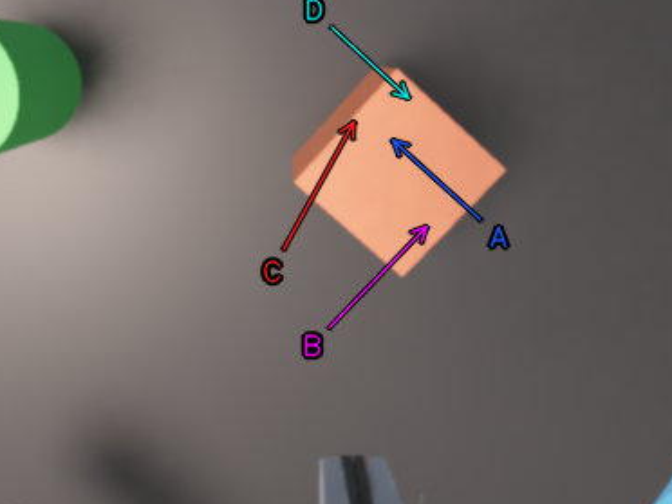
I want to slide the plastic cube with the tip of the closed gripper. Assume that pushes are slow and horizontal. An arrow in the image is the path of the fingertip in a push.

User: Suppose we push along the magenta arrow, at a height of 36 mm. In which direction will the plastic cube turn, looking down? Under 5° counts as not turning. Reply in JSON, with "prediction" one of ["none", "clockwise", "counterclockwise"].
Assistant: {"prediction": "counterclockwise"}
